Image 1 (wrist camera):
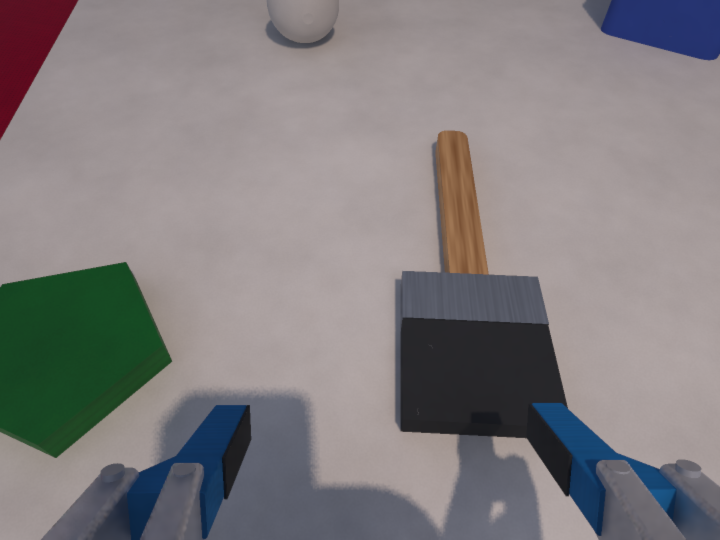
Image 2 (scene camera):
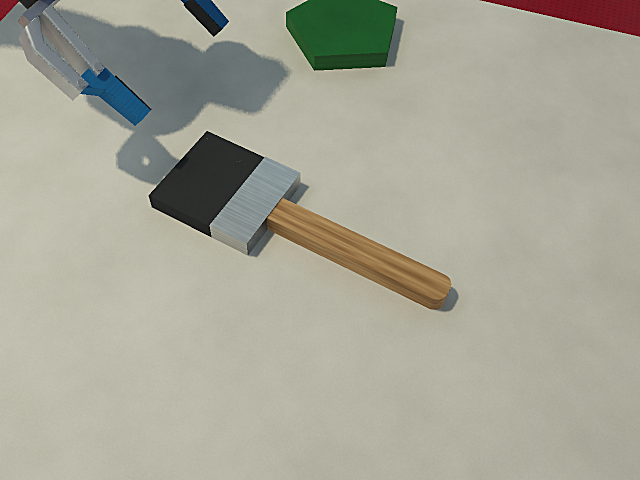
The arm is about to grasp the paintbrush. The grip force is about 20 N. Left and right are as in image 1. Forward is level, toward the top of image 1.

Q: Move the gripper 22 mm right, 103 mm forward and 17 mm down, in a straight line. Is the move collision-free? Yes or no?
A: Yes
